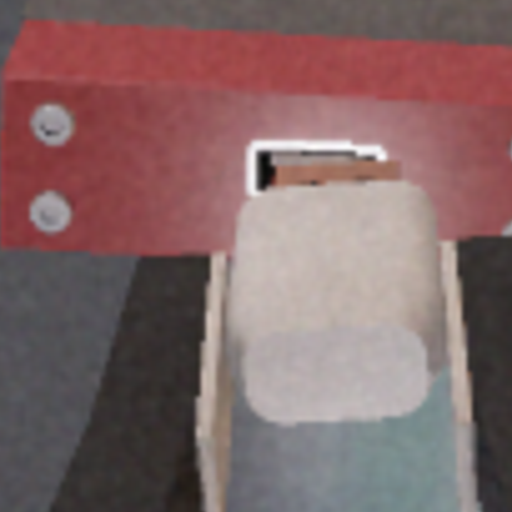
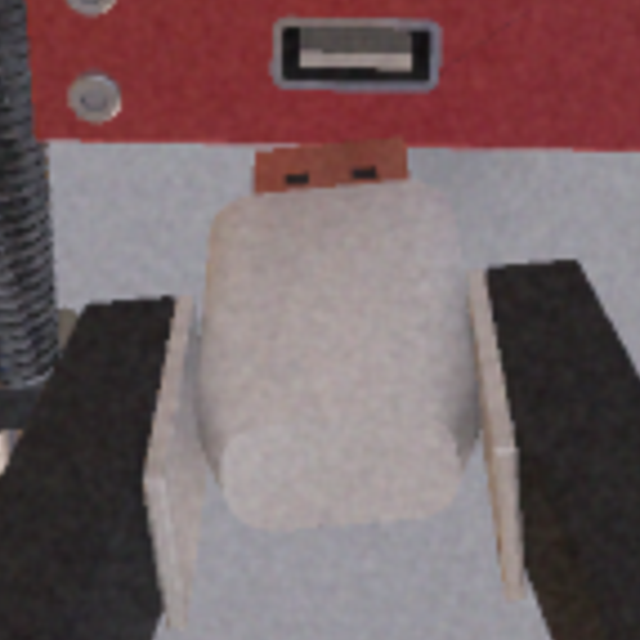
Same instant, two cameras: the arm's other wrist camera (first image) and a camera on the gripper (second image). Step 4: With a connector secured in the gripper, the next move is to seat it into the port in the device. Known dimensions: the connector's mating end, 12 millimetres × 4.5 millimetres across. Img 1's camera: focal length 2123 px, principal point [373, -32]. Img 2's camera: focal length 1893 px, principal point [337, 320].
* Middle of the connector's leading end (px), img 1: [338, 183]
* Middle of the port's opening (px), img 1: [316, 172]
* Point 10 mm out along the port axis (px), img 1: [315, 210]
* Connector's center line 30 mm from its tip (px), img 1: [336, 319]
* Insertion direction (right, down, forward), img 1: [-0.02, -0.29, 0.96]
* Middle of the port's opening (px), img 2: [356, 54]
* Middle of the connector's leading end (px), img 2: [332, 167]
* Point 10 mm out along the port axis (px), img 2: [358, 107]
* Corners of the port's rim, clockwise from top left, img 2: [281, 25], [432, 28], [429, 83], [281, 80]
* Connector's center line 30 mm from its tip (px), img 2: [337, 382]
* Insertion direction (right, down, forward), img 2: [-0.01, -0.54, 0.84]
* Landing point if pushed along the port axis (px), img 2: [330, 98]
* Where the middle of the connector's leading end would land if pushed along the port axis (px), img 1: [338, 136]
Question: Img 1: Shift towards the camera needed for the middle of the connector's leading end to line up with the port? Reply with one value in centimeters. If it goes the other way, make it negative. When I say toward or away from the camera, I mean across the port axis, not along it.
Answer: -0.40
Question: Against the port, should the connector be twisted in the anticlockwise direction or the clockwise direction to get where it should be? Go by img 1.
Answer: clockwise
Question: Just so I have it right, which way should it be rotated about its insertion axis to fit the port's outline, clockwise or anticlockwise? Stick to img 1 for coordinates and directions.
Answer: Clockwise
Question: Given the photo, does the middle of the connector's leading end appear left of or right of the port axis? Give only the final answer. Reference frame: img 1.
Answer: Right
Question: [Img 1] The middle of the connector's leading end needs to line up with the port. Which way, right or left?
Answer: Left
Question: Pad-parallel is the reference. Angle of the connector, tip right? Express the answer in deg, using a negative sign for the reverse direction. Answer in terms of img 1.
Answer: 0
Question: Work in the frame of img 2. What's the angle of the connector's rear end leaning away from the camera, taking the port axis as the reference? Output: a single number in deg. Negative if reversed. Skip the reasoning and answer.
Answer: 0
